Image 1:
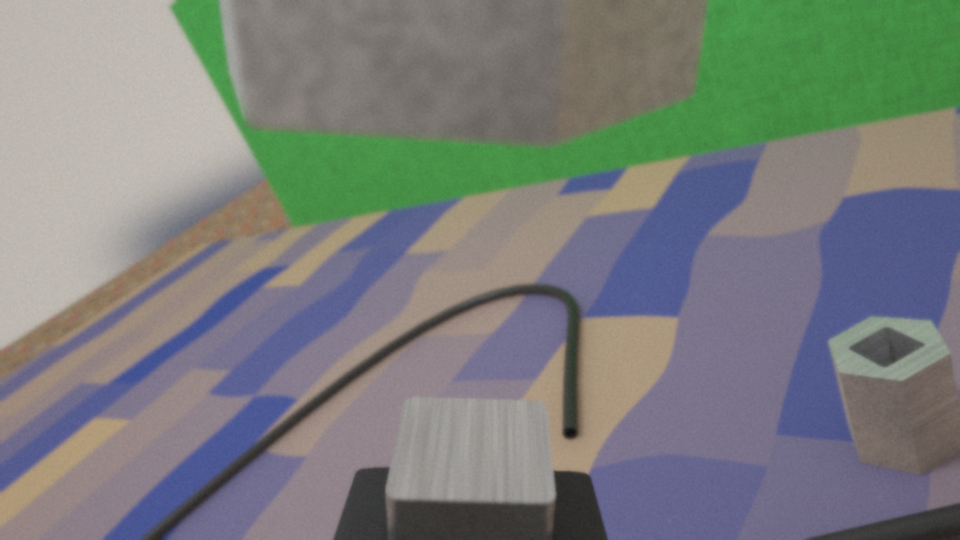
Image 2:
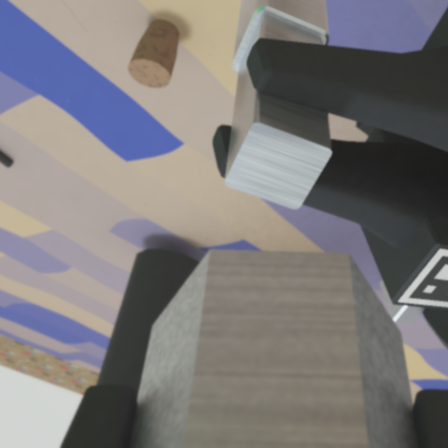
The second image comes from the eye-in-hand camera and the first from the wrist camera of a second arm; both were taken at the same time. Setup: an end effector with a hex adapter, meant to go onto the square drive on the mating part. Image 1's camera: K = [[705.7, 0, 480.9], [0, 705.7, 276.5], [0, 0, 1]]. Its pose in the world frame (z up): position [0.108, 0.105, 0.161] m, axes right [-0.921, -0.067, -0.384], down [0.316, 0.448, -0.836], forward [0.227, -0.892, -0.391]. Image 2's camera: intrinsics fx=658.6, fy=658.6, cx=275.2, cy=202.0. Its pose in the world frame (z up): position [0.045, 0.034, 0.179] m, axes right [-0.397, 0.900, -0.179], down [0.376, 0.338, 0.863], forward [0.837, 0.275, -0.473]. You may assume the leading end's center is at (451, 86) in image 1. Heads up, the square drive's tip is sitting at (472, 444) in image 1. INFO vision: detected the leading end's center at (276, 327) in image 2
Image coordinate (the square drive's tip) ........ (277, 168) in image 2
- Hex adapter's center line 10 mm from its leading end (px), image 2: (275, 400)
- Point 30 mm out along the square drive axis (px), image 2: (273, 323)
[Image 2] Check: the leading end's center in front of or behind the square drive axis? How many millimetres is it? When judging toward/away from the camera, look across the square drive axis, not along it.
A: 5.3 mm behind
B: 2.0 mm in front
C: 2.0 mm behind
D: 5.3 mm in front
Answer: C
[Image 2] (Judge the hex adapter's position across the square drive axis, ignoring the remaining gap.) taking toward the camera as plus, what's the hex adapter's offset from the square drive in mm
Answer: -2.0 mm
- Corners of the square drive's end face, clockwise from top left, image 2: (254, 120), (333, 150), (298, 210), (222, 184)
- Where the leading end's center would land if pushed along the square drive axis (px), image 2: (279, 178)
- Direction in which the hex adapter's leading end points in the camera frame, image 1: [-0.02, 0.90, 0.44]
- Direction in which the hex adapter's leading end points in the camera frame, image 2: [0.02, -0.64, 0.77]
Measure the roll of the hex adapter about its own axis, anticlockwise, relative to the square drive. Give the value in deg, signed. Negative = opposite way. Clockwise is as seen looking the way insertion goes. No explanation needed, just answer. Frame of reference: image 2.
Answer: 22
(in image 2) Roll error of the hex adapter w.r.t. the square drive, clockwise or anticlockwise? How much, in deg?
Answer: 22 deg anticlockwise
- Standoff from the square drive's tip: 28.9 mm
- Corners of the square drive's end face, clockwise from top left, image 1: (404, 396), (546, 400), (556, 503), (383, 498)
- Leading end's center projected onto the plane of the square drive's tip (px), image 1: (451, 453)
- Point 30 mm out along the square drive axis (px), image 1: (478, 66)
